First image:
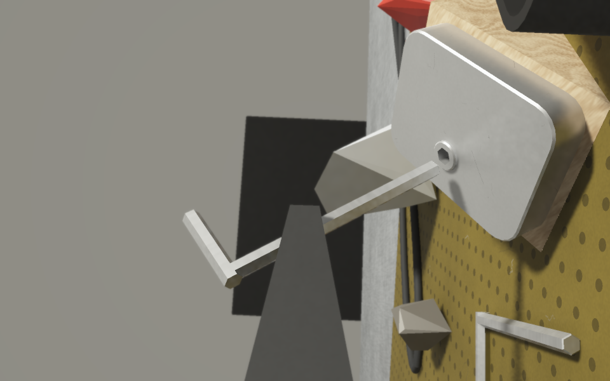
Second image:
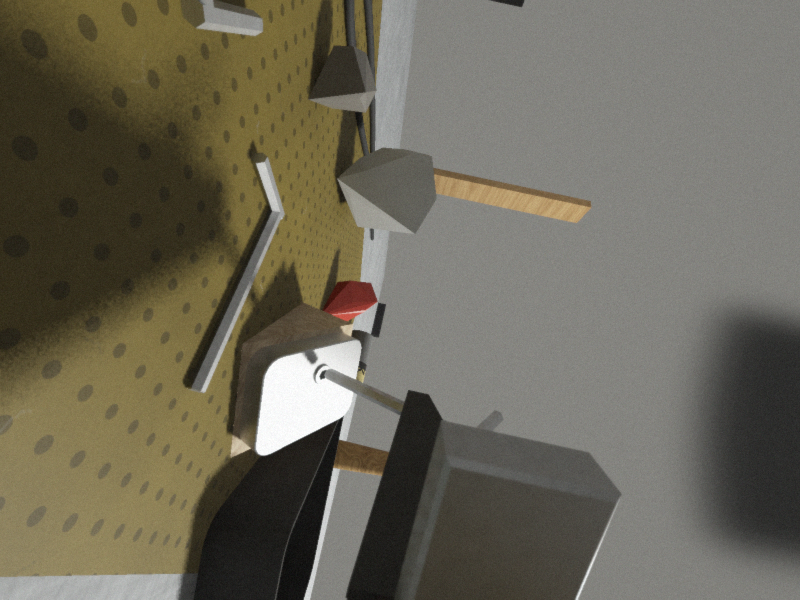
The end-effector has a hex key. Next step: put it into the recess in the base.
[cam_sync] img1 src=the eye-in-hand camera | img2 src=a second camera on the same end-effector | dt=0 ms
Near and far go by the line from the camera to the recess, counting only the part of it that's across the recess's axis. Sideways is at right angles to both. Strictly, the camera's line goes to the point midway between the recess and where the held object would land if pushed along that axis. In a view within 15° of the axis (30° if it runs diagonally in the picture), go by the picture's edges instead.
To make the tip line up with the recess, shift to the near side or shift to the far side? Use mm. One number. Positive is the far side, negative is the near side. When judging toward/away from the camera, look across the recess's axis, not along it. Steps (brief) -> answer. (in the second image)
The second image: tip at (328, 373), recess at (323, 374)
The first image: tip at (434, 168), recess at (443, 156)
Let g be the gap along the axis, d the offset away from the second image's camera, and s the offset downward in the second image
s ≈ -1.5 mm
In the second image it looks 1.5 mm out along the axis: 0.8 g + 0.61 d = 1.5
In the first image it looks 2.2 mm across the axis (down is positive): -0.99 d - 0.13 s = 2.2
Solving: g = 3.4 mm, d = -2.0 mm
Answer: 2.0
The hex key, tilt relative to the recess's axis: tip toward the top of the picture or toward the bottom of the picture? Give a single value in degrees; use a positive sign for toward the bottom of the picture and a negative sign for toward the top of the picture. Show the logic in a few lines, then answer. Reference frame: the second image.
Tip at (328, 373)
30 mm back along its center line: (383, 399)
If it were straight, that would be at (384, 405)
The difference has a component of 4.4 px toward the top of the picture
At about 2.8 px/mm, that's 4.4 / 2.8 = 1.6 mm
Its tail end leans asin(1.6 / 30) = 3° that way, so its tip points toward the bottom of the picture
Answer: 3
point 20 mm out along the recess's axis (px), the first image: (386, 178)
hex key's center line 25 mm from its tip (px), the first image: (363, 205)
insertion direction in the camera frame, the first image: [0.86, -0.32, 0.39]
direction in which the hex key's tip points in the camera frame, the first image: [0.84, -0.41, 0.35]
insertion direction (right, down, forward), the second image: [-0.80, -0.29, 0.52]
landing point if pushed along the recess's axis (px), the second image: (322, 370)
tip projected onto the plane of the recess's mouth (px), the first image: (443, 164)
